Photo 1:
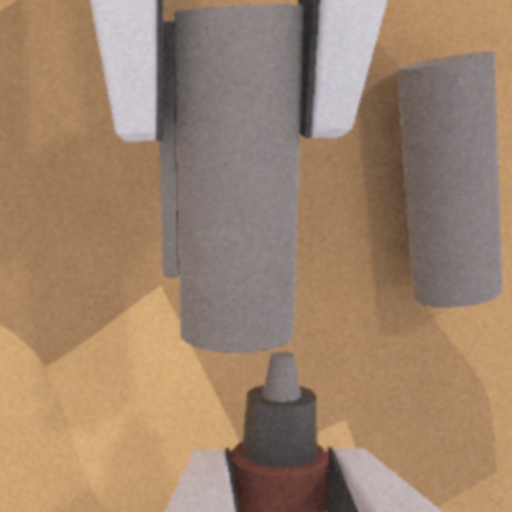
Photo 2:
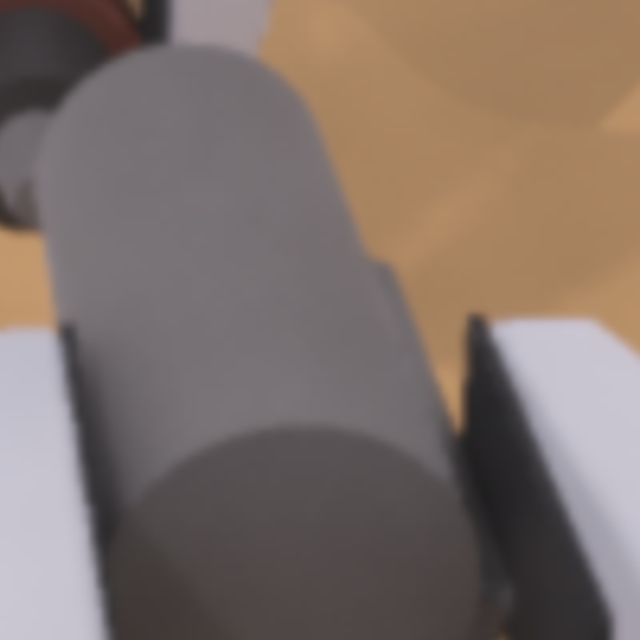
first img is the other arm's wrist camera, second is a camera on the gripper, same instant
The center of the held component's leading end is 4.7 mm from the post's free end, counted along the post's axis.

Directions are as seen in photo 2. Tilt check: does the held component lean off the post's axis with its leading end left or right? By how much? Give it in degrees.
1 degree left
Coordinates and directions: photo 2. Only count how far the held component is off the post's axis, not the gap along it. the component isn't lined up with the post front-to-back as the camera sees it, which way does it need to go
back, away from the camera
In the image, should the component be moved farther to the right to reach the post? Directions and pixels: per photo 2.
No
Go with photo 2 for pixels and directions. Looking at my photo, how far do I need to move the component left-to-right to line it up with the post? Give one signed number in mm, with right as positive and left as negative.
-8.8 mm
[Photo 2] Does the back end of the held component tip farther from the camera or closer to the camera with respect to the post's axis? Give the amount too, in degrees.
1 degree closer
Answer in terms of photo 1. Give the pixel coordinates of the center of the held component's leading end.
(236, 335)
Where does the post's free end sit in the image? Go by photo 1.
(282, 355)
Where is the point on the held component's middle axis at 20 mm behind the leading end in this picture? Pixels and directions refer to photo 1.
(237, 209)
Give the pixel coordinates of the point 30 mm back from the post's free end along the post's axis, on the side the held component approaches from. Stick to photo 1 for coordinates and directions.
(288, 169)
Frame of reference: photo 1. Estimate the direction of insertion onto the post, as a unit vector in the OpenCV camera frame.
[0.03, 0.94, 0.35]
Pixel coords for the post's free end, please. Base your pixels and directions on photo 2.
(42, 202)
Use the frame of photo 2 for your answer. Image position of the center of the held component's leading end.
(179, 175)
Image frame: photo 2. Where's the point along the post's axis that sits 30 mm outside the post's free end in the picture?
(75, 436)
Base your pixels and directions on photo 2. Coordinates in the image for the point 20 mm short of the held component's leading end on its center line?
(218, 322)
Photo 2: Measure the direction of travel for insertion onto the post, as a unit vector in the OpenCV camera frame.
[0.03, -0.45, 0.89]
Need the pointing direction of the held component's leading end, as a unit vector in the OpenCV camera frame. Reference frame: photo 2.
[0.03, -0.44, 0.90]
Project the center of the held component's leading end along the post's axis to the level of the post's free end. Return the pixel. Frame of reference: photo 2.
(172, 144)
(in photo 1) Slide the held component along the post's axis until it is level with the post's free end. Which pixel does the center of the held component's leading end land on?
(236, 363)
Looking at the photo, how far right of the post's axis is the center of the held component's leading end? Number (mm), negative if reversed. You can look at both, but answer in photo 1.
-7.5
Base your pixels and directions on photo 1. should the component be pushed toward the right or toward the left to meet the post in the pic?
toward the right
